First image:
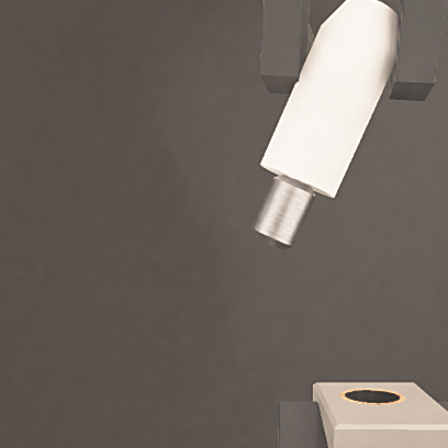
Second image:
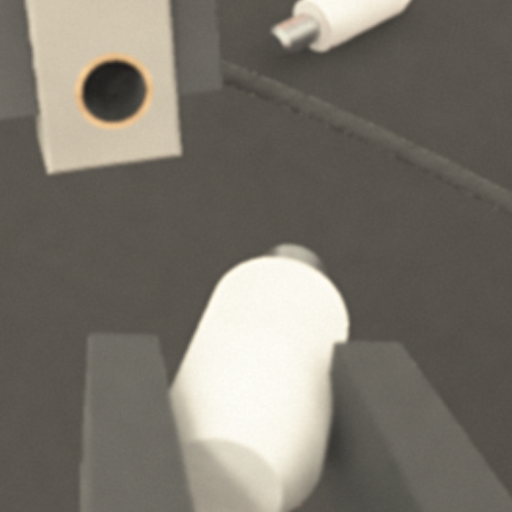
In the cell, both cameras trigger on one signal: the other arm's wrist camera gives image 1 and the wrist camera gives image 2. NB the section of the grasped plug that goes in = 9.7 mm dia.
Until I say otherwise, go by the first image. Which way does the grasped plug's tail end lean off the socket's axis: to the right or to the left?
Right
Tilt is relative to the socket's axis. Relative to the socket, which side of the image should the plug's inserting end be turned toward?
Right
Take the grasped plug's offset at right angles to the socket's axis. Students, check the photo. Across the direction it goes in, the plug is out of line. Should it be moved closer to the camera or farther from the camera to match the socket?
Closer
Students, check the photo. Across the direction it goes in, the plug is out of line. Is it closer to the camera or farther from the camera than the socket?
Farther
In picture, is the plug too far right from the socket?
No
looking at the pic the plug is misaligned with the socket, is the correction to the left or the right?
to the right
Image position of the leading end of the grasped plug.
(269, 243)
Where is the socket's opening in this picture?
(372, 396)
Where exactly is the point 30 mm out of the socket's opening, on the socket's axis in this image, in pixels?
(376, 230)
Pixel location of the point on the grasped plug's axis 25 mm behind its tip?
(319, 130)
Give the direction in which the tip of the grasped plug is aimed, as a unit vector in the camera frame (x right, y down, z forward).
[-0.40, 0.90, 0.14]
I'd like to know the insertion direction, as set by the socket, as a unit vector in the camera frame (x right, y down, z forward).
[0.00, 1.00, 0.10]
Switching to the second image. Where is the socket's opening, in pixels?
(114, 91)
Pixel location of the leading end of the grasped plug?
(292, 274)
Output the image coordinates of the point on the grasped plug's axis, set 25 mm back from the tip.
(264, 362)
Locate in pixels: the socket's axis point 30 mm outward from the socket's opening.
(149, 157)
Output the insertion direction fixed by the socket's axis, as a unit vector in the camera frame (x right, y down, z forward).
[-0.07, -0.33, 0.94]
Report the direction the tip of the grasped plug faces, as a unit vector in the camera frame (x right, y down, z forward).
[0.33, -0.31, 0.89]
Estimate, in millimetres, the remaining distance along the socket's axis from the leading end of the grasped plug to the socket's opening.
27 mm
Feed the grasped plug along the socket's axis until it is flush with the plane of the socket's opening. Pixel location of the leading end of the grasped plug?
(240, 199)
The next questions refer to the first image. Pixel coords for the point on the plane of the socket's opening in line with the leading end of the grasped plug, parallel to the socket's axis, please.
(268, 372)
